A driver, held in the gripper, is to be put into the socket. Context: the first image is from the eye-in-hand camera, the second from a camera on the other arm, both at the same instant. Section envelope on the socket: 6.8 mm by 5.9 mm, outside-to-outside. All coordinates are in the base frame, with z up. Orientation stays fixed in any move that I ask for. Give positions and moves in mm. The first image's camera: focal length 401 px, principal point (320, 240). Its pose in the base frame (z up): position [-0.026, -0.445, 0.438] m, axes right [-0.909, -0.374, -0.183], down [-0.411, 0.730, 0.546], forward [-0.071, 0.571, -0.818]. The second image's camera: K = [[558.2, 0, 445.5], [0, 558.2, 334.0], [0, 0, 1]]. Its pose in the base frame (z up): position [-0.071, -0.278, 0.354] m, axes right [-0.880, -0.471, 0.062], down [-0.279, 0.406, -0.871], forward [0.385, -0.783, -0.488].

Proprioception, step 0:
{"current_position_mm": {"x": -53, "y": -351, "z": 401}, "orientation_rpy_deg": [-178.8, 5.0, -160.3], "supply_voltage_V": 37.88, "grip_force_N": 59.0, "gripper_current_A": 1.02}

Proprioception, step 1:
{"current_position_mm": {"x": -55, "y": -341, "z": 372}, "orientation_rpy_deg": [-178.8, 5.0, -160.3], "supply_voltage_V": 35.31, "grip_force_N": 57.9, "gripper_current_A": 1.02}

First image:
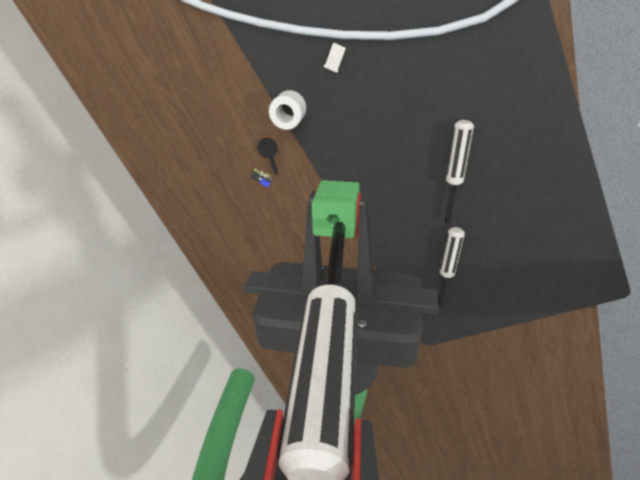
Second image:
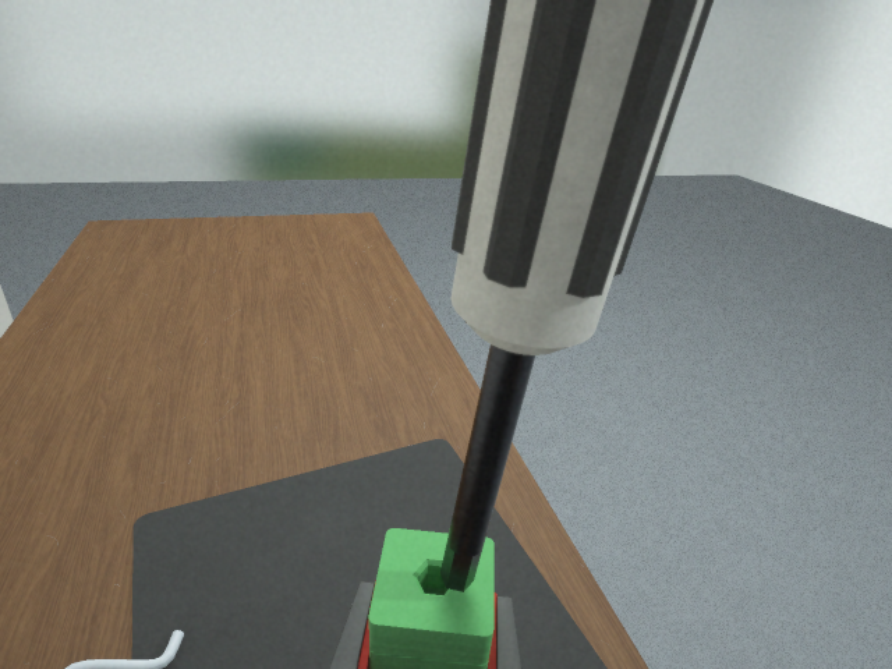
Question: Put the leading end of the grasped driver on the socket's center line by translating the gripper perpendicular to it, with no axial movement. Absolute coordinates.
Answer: {"x": -51, "y": -341, "z": 372}
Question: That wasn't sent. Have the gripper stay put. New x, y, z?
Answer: {"x": -55, "y": -341, "z": 372}
